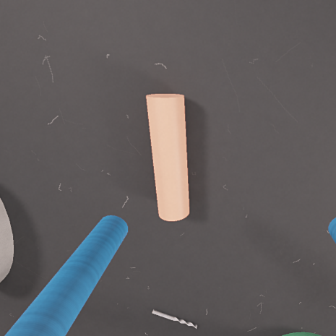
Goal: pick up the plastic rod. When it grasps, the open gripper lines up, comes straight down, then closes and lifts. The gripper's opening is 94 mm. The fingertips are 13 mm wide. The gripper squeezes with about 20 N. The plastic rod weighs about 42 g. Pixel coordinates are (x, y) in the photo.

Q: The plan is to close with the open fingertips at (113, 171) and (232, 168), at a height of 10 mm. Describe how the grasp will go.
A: It's held firmly, and lifts cleanly.
